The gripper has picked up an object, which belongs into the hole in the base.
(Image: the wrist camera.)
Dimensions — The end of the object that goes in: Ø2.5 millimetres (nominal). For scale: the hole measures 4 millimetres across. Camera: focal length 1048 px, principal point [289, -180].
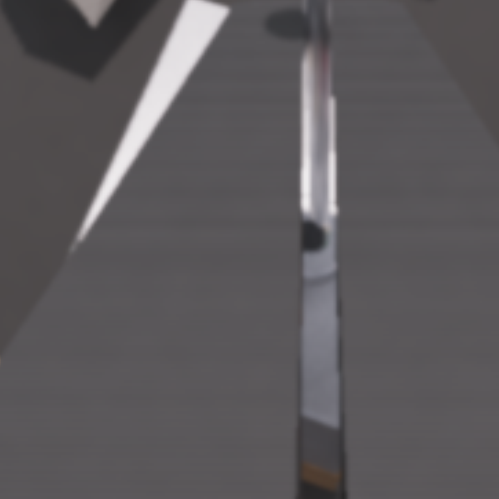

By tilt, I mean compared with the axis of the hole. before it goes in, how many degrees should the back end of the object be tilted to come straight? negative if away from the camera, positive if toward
+4°
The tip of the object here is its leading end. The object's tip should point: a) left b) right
a
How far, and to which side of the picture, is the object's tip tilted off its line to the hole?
5° to the right
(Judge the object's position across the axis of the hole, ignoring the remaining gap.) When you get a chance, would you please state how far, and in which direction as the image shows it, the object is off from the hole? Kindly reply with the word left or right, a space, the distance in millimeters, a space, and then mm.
right 1.0 mm
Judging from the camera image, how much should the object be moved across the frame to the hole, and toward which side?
1.0 mm toward the left
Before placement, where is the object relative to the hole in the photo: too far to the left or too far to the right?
It's too far to the right.
